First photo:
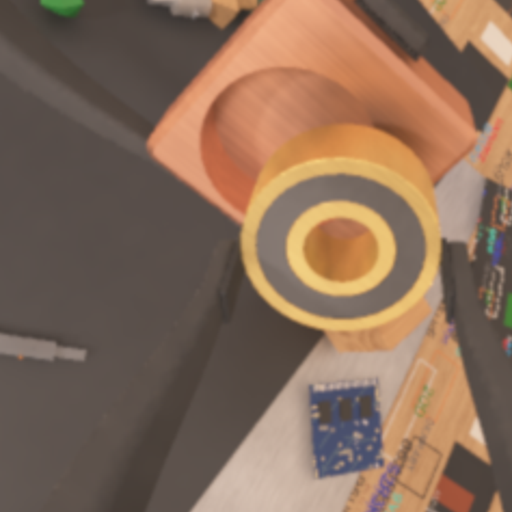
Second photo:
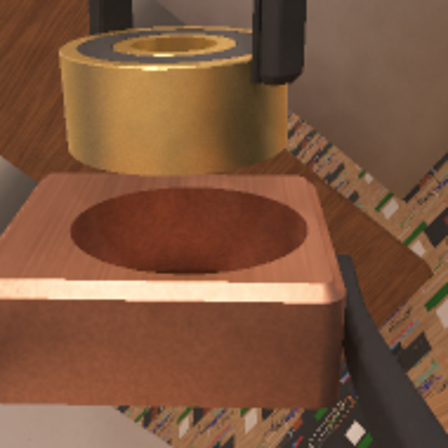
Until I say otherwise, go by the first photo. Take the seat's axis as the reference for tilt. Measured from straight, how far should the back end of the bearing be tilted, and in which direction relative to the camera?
1.9°, away from the camera
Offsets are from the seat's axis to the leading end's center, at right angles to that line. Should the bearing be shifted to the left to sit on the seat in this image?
Yes
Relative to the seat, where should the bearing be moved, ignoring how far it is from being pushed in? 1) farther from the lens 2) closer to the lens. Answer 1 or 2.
2
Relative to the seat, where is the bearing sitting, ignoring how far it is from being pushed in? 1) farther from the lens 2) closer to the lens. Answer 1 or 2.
1
